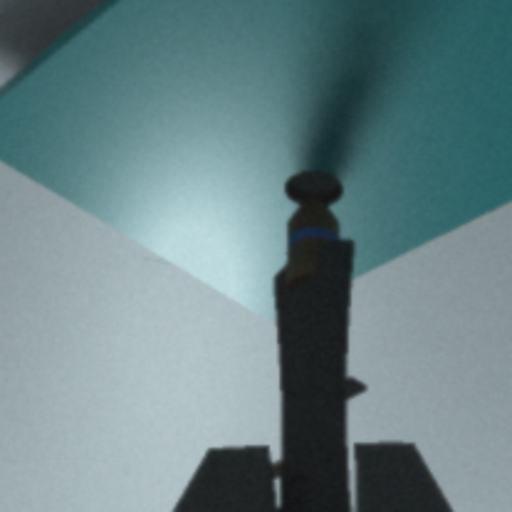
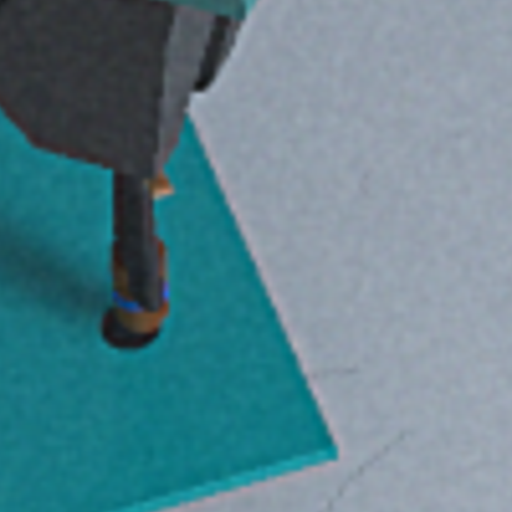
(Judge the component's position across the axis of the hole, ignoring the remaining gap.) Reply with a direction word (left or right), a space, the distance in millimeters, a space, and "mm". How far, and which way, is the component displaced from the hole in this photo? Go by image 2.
right 1.2 mm
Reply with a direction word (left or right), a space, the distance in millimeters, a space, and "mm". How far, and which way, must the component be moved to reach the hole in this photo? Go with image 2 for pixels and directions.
left 1.2 mm
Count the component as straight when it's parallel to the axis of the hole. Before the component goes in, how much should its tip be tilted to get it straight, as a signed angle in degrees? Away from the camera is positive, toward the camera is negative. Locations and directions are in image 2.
+3.2°
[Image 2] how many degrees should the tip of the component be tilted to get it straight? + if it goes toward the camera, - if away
-3.2°
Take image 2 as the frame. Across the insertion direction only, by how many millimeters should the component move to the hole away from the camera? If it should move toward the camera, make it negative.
+0.6 mm
